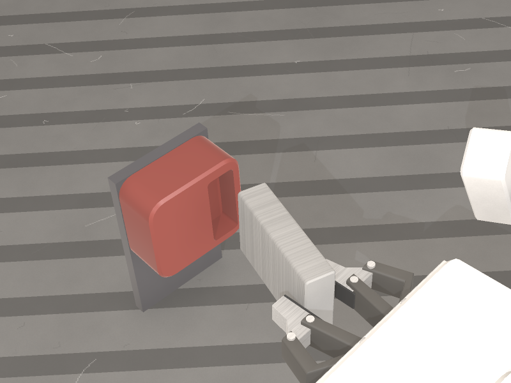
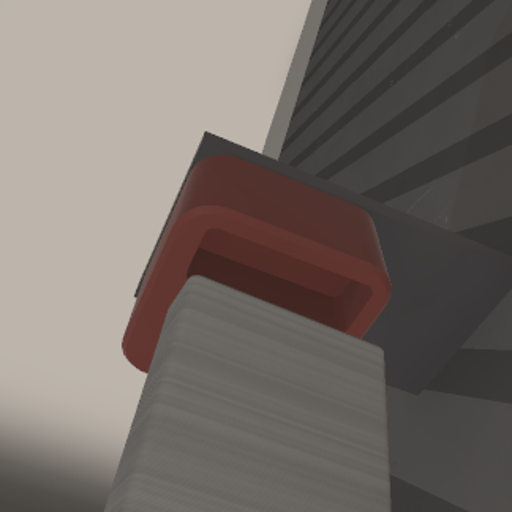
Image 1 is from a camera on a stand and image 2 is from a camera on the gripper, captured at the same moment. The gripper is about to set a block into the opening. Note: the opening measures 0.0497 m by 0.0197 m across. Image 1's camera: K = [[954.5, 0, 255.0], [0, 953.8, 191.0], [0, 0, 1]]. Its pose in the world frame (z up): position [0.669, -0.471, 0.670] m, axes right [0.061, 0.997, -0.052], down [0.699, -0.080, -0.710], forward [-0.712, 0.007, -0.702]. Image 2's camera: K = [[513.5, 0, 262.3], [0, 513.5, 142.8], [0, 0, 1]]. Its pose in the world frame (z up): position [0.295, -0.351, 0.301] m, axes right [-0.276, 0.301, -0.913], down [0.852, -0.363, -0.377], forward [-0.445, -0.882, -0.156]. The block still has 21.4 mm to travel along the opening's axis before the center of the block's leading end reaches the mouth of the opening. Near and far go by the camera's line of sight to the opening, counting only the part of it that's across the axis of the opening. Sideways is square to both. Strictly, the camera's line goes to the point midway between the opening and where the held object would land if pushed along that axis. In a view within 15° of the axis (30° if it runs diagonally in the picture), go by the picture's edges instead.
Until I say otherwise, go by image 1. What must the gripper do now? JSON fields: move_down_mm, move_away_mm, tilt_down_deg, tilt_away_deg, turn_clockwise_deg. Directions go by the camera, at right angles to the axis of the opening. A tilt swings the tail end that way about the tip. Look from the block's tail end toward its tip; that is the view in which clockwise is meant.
{"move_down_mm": 5.7, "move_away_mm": 0.4, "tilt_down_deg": -12, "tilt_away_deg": 8, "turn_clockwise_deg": -2}
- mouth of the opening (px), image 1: (223, 205)
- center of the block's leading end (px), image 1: (252, 216)
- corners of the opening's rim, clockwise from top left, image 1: (207, 184), (232, 167), (238, 225), (214, 241)
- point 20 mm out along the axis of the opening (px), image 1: (245, 222)
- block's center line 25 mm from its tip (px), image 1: (272, 243)
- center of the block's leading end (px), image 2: (275, 328)
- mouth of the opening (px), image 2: (279, 283)
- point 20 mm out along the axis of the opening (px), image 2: (279, 340)
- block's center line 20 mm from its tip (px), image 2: (264, 417)
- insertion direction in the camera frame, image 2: [0.03, -0.44, 0.90]
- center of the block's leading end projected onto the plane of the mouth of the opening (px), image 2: (276, 267)
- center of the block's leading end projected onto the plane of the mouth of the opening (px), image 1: (228, 198)
